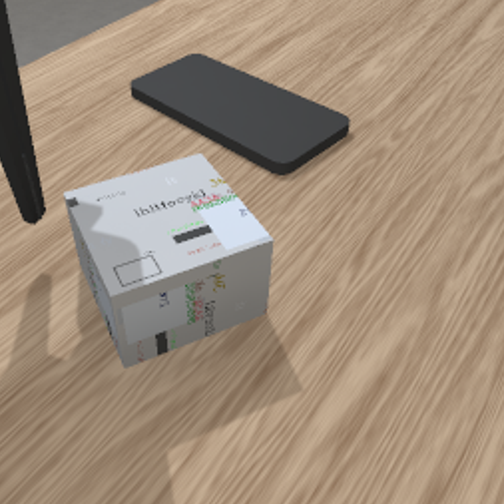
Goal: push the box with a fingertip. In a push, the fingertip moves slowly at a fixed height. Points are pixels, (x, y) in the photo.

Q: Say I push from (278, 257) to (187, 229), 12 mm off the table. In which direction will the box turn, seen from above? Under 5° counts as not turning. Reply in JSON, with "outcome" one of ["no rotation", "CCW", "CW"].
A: {"outcome": "CCW"}

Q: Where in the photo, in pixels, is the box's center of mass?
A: (165, 253)

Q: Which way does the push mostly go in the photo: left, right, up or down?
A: left
